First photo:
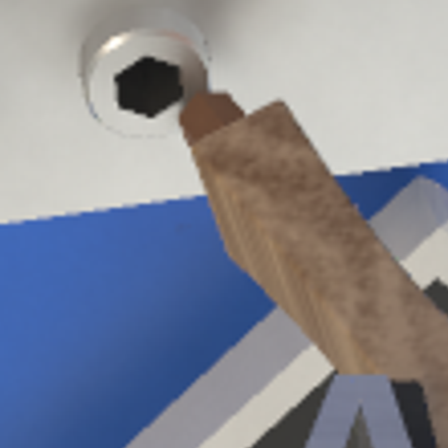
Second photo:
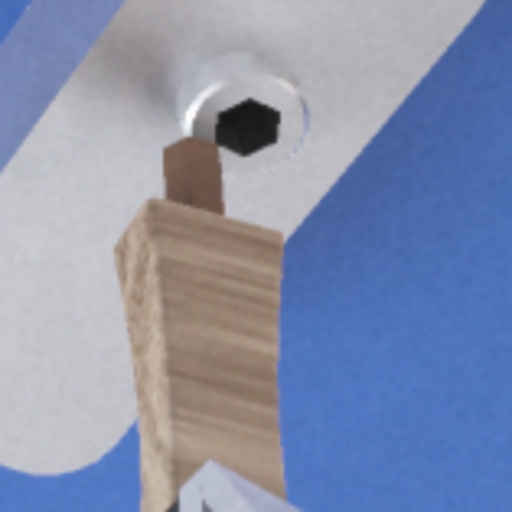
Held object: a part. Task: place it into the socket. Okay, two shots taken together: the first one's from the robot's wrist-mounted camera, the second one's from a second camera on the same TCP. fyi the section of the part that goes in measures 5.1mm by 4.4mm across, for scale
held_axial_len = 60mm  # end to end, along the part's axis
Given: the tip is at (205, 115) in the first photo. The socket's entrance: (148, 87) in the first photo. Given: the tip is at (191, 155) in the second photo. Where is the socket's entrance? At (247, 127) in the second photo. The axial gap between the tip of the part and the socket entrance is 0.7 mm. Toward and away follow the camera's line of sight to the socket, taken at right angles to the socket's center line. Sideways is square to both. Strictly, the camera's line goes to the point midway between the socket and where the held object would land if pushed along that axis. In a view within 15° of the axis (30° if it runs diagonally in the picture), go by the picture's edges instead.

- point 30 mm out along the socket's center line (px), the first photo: (211, 359)
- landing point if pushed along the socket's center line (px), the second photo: (190, 150)
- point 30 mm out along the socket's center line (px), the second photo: (345, 383)
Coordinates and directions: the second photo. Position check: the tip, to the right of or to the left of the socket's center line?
left
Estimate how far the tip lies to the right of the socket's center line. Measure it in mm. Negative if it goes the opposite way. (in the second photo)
-4.9
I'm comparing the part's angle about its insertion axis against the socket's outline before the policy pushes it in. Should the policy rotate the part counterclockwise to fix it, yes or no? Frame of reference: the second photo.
No.
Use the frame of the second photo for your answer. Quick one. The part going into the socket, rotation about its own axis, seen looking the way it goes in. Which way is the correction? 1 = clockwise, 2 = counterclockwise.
1
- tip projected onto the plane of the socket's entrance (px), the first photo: (204, 110)
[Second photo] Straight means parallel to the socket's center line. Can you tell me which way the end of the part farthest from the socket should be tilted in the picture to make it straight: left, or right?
Right
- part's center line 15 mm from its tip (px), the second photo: (201, 305)
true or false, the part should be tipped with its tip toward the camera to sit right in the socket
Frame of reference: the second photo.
false
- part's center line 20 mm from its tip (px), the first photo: (326, 265)
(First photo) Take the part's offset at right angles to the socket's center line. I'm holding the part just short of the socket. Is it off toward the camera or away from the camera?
It's off away from the camera.
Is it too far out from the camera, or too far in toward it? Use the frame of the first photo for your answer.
Too far out from the camera, 3.3 mm.
